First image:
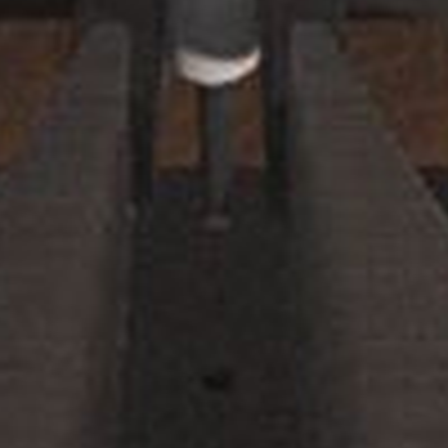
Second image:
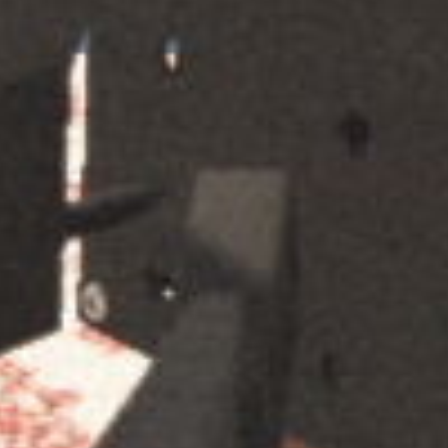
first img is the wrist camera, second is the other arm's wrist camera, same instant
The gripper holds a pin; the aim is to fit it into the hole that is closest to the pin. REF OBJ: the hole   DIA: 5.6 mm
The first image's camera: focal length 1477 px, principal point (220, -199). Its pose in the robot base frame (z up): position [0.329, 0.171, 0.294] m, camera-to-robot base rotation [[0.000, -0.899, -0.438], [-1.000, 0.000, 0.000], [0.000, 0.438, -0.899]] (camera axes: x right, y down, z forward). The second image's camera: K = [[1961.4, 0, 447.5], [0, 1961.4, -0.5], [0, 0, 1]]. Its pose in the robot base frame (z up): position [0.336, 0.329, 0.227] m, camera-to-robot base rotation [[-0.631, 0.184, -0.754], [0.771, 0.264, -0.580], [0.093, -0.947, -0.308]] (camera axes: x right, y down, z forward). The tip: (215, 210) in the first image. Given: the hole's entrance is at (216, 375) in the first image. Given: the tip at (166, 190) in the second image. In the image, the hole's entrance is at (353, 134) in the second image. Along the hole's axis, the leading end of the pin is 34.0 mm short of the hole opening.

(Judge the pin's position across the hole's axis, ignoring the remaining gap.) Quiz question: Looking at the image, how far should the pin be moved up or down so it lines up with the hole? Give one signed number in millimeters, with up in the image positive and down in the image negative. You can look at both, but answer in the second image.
-1.1 mm
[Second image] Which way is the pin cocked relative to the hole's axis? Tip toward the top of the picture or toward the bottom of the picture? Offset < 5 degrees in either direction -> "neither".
neither
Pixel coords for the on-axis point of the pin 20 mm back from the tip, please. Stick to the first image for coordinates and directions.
(213, 100)
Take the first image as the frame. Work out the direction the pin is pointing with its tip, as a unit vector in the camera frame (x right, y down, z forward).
[0.01, 0.88, 0.47]
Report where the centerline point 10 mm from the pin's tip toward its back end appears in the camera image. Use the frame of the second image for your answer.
(103, 210)
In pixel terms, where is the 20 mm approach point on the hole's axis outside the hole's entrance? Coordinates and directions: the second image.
(247, 171)
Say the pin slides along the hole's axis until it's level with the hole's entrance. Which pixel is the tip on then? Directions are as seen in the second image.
(354, 125)
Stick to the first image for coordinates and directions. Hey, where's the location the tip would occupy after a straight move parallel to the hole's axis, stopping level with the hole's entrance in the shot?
(216, 382)
